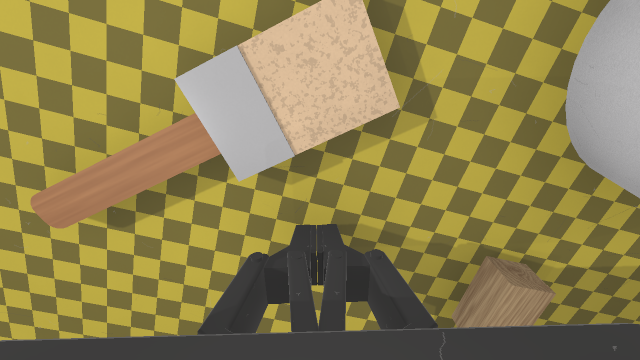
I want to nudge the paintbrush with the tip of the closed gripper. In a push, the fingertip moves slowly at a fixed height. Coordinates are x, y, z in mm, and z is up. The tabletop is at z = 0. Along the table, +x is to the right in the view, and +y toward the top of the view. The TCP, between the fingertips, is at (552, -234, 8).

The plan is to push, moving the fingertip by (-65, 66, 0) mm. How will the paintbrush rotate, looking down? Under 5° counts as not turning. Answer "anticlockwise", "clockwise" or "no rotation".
clockwise
